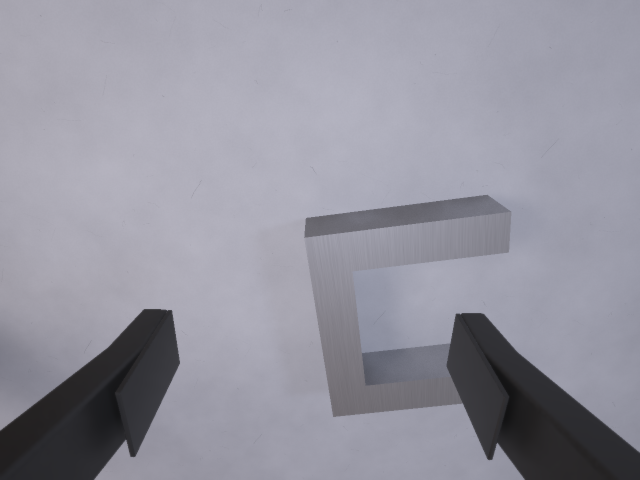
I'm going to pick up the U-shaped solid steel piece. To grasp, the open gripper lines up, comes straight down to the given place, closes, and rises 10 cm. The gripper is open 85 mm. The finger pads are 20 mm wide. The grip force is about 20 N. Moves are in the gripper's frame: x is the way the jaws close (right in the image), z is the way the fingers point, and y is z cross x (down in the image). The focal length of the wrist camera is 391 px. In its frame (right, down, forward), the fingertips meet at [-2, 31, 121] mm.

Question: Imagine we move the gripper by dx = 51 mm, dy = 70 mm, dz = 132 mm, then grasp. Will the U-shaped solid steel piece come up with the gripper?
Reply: No
